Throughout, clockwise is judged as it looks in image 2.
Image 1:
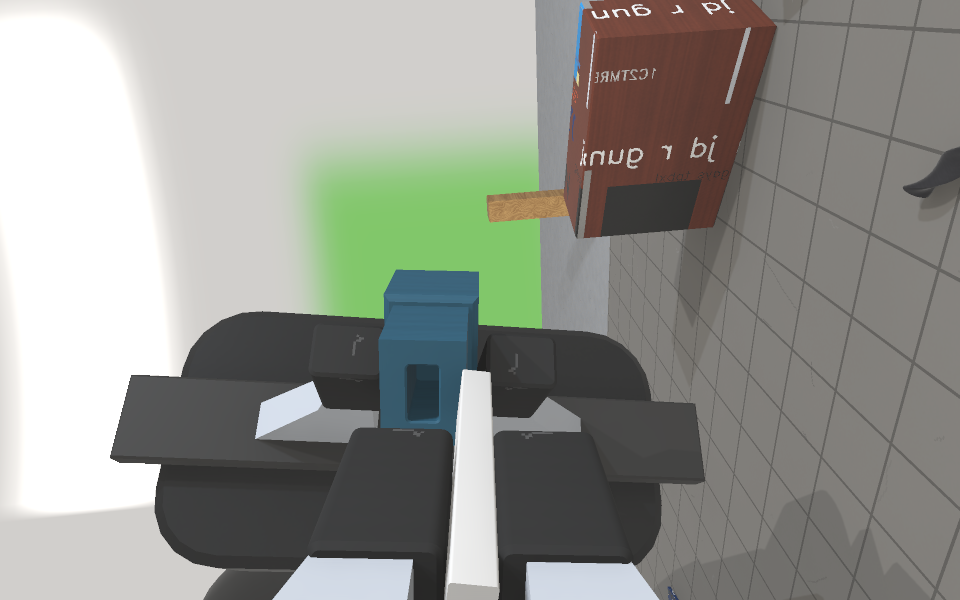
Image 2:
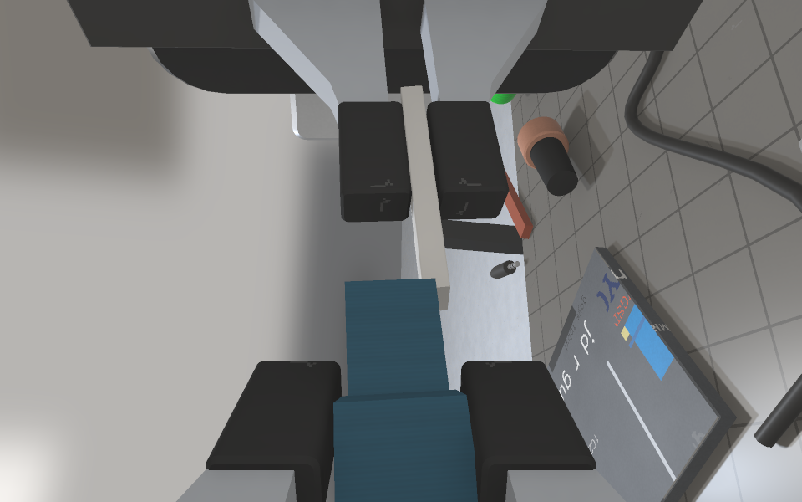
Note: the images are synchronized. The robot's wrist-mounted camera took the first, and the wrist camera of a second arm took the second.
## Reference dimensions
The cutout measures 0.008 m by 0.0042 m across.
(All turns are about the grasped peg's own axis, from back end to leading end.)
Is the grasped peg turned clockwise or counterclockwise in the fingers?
counterclockwise
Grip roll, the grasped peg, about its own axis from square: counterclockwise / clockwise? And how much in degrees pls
counterclockwise, 5°
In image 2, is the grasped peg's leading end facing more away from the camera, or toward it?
toward
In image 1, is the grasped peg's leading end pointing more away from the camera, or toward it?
away
